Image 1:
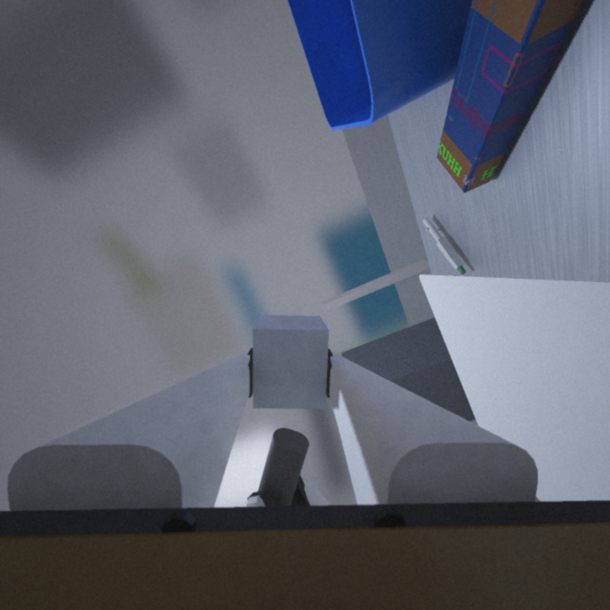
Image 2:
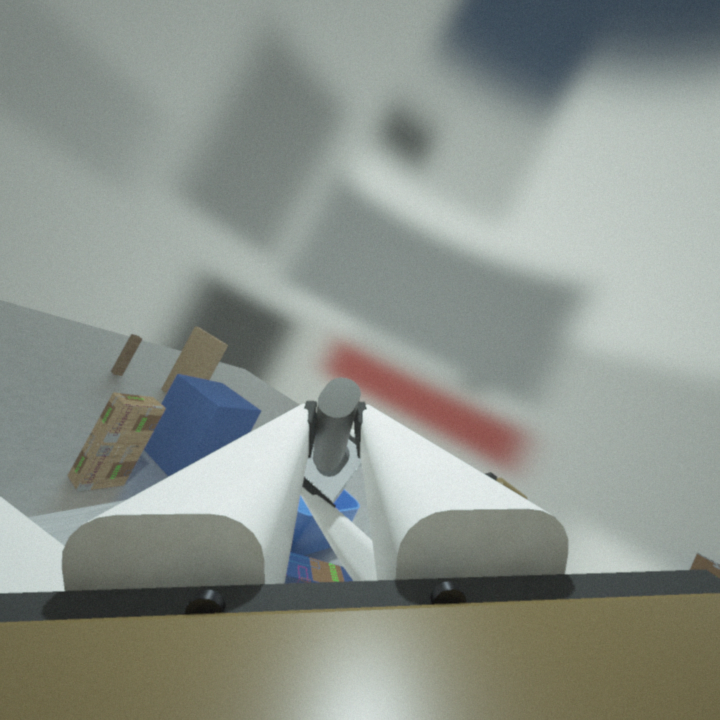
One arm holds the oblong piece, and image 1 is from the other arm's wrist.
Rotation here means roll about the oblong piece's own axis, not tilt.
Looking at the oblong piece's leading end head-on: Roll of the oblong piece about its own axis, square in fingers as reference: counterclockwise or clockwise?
Counterclockwise
